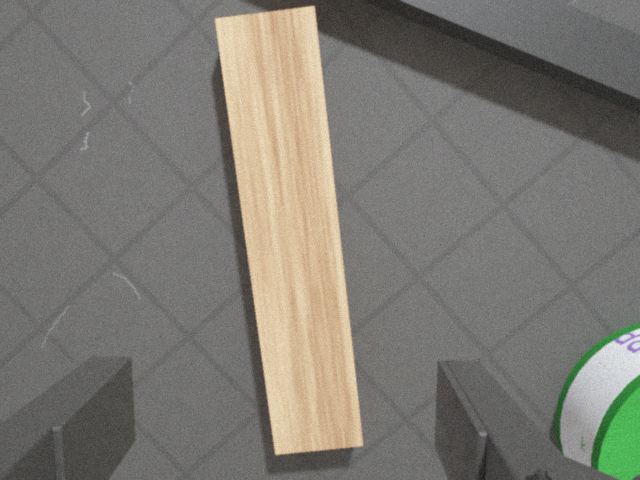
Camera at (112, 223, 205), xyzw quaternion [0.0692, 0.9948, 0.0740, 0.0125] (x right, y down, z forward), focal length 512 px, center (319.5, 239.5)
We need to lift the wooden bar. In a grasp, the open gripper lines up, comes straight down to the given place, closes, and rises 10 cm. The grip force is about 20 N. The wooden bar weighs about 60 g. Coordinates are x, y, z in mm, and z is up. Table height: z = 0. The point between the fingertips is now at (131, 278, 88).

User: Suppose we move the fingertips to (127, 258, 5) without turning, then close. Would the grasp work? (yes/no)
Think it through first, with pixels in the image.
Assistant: Open fingertips: (210, 256) and (394, 258)
Their height above the table: 5 mm
Way in: clear.
The fingers overlap it by 13 mm from their tips.
Width at the pads: 37 mm
Once gripped, the pads press on it about 5° from head-on.
Weight: about 60 g
Center of mass: (295, 241), 8 mm horizontally from the middle of where it's gripped
The pads can hold that.
Answer: yes

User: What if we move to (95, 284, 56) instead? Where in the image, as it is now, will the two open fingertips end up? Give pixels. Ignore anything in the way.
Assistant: (290, 353) and (531, 355)

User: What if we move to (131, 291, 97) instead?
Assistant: (130, 471) and (450, 476)

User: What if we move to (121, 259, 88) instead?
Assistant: (158, 319) and (468, 322)

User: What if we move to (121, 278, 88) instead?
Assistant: (170, 394) and (473, 397)

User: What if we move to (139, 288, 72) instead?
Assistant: (133, 410) and (397, 413)

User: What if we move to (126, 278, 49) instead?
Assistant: (193, 340) and (423, 343)

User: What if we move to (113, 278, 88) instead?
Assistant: (203, 390) and (507, 393)
